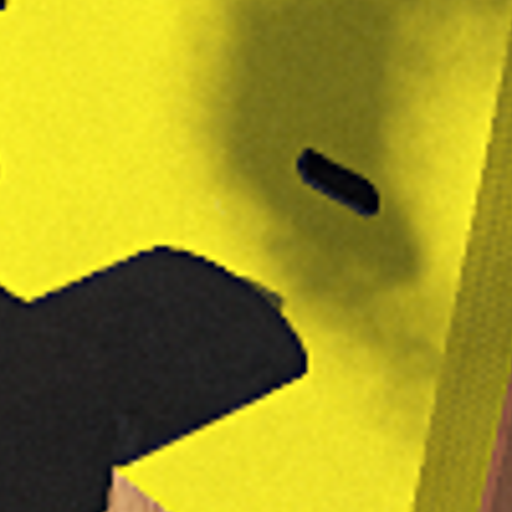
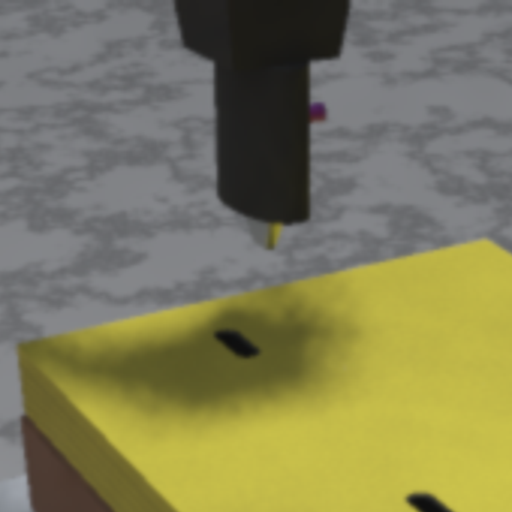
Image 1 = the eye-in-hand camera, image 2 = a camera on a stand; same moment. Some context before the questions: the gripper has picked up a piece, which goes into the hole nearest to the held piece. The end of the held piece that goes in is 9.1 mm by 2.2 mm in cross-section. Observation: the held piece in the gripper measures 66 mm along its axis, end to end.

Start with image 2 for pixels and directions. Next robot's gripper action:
Swing the piece's back end 4.1° nearer to the camera, pivoting on its tip. Move the piece 4.2 mm to the left and 5.8 mm nearer to the camera. Then slide it straight in.
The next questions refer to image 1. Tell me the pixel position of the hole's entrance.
[337, 182]
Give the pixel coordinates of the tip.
[263, 292]
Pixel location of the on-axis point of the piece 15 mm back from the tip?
[137, 351]
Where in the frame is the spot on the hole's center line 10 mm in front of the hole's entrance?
[255, 210]
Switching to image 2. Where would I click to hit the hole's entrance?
[236, 343]
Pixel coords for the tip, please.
[263, 244]
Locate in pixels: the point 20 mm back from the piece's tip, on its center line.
[261, 91]
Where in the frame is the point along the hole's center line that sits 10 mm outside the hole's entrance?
[233, 272]
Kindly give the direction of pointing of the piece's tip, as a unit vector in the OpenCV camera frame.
[0.02, 0.85, 0.53]
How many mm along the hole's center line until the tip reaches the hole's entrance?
11.3 mm
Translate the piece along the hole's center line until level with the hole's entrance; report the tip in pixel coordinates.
[266, 324]
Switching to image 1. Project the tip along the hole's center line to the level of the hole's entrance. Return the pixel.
[356, 259]
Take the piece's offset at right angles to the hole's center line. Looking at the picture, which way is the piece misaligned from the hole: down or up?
Down
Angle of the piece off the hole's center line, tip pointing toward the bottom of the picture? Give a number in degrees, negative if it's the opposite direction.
-4.4
